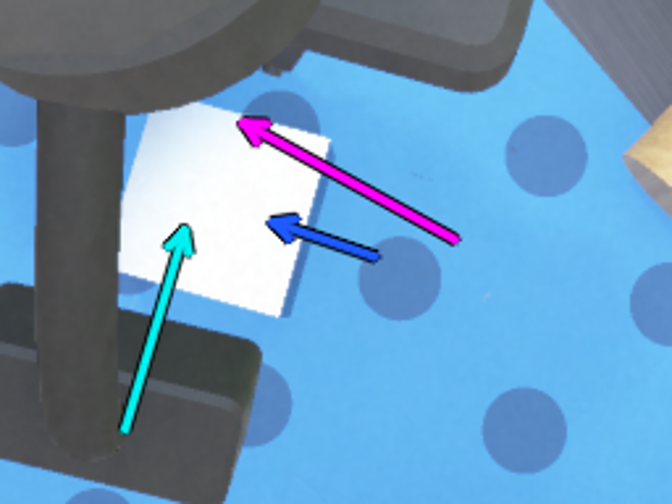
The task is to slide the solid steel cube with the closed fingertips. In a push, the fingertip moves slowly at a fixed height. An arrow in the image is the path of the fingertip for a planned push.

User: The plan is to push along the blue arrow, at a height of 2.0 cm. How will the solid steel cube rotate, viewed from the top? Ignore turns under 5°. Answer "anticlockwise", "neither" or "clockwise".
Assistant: neither
